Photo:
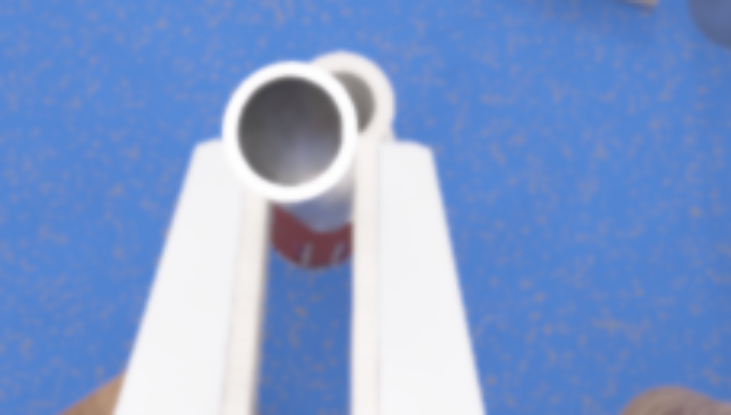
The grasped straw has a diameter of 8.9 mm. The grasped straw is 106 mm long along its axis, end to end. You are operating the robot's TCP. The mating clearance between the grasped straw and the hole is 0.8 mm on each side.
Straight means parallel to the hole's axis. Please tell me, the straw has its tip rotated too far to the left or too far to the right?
Too far to the right.
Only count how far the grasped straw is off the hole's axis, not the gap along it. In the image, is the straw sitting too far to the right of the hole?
No
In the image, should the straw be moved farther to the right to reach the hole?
Yes
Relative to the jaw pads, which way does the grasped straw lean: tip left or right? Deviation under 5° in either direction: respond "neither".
neither
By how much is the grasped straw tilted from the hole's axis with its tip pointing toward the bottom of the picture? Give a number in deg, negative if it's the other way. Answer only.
-7
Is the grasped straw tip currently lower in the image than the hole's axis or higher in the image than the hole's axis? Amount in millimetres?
Lower, 14 mm
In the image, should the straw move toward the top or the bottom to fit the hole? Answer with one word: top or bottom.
top
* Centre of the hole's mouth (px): [342, 104]
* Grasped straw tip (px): [325, 199]
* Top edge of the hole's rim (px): [342, 69]
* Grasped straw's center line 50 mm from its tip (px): [314, 178]
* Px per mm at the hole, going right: 6.6
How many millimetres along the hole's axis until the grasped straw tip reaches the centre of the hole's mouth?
Unclear when looking along the axis: about 0 to 19 mm. A side view would settle it.
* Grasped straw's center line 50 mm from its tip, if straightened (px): [346, 119]
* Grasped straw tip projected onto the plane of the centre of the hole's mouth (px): [324, 200]
